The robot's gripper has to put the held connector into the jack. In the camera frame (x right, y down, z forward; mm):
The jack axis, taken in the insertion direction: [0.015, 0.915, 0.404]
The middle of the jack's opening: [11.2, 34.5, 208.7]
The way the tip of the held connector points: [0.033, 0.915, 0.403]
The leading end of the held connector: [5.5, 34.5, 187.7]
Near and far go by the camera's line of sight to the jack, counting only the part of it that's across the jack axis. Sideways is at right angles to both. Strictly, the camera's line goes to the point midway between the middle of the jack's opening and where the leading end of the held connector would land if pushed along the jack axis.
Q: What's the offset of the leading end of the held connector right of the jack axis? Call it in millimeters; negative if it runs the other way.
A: -5
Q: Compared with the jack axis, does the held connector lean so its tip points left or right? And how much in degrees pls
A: right, 1°
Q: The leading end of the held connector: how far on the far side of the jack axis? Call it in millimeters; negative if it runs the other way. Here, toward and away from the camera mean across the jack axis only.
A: -19
